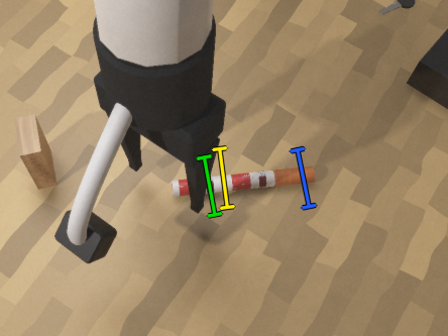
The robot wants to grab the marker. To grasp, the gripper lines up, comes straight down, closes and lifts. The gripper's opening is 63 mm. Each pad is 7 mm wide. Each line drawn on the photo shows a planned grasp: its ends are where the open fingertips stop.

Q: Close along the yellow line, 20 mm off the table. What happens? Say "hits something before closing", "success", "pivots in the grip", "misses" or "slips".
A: misses
